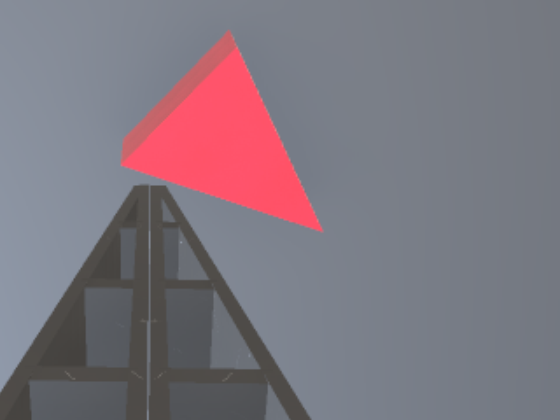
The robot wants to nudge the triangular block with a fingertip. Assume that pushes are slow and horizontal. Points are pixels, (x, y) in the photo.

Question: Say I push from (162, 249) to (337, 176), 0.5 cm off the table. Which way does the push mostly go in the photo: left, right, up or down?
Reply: right

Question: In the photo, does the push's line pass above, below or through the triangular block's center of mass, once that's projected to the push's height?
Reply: Below it

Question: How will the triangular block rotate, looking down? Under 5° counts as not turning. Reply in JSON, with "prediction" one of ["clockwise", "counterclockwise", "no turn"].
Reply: {"prediction": "counterclockwise"}
